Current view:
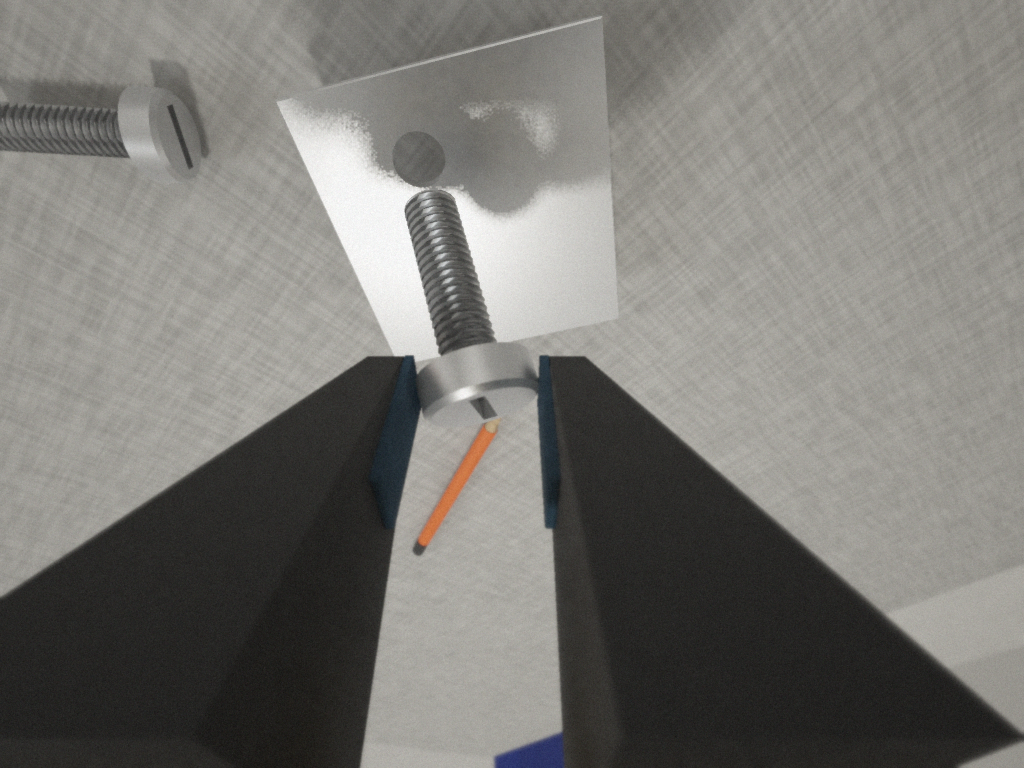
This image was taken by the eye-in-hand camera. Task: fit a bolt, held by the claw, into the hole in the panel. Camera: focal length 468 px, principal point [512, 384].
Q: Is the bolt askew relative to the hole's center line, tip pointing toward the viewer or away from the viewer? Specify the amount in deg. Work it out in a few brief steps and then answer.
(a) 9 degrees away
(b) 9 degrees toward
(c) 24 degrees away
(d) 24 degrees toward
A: Tip at [430, 207]
30 mm back along its center line: [462, 326]
If it were straight, that would be at [421, 270]
The difference has a component of 57.9 px away from the viewer
At about 4.69 px/mm, that's 57.9 / 4.69 = 12.3 mm
Its back end leans asin(12.3 / 30) = 24° that way, so its tip points toward the viewer
So: d
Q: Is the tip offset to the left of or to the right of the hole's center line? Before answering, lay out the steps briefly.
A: Tip at [430, 207], hole at [419, 160]
Gap along the axis ≈ 25.5 mm
Pushed straight in, it lands at [434, 171]
Its miss has a component of 17.6 px to the right
Scale that way ≈ 4.01 px/mm
Offset = 17.6 / 4.01 = 4.4 mm
So: Right
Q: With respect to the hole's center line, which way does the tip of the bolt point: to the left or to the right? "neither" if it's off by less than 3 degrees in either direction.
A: Left
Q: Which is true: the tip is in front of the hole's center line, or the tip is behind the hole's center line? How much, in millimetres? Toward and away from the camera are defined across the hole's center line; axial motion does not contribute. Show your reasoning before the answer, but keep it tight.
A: Tip at [430, 207], hole at [419, 160]
Gap along the axis ≈ 25.5 mm
Pushed straight in, it lands at [434, 171]
Its miss has a component of 6.7 px away from the viewer
Scale that way ≈ 4.0 px/mm
Offset = 6.7 / 4.0 = 1.7 mm
So: Behind, 1.7 mm
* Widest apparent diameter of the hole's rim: 58 px
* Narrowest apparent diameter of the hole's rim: 51 px
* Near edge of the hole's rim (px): [424, 132]
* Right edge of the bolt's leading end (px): [455, 207]
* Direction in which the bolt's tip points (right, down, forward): [-0.27, -0.91, 0.31]
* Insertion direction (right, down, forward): [-0.08, -0.65, 0.76]
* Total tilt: 32 degrees
